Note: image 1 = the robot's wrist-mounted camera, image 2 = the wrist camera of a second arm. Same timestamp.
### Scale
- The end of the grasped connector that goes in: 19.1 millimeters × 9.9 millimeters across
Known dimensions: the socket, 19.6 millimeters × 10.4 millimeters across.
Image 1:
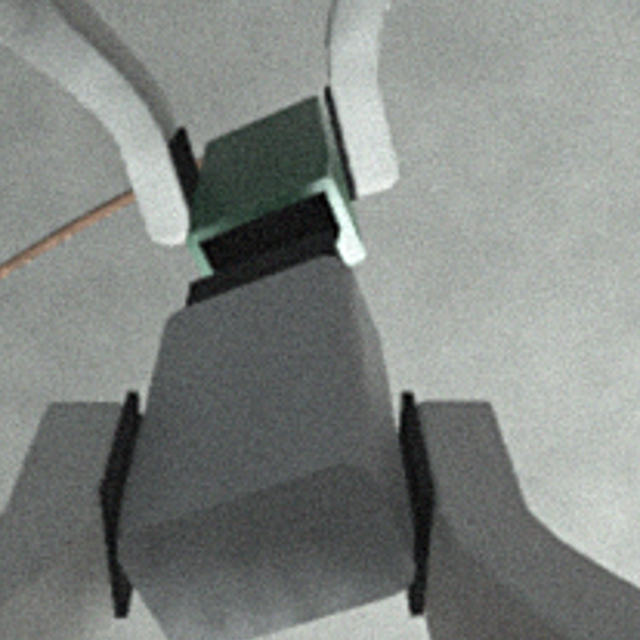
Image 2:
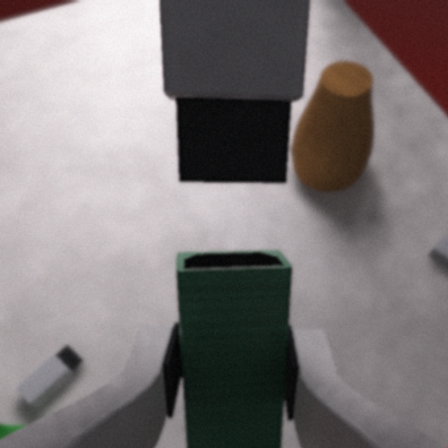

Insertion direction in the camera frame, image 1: [-0.02, -0.49, 0.87]
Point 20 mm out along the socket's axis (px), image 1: (275, 309)

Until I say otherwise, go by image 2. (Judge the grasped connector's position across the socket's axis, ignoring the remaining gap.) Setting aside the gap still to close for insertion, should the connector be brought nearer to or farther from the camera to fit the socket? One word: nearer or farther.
farther

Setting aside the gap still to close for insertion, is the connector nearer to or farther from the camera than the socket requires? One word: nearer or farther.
nearer
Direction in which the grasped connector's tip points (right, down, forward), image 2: [-0.02, 0.91, 0.41]
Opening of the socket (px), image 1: (275, 248)
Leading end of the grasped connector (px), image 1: (274, 288)
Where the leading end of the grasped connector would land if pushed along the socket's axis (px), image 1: (274, 242)
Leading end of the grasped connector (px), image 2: (231, 180)
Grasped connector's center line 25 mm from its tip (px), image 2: (232, 18)
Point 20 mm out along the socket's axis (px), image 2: (231, 154)
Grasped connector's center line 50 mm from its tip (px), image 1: (267, 544)
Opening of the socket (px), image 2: (231, 259)
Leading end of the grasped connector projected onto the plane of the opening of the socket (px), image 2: (231, 260)

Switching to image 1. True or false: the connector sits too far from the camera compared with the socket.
False

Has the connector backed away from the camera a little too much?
No
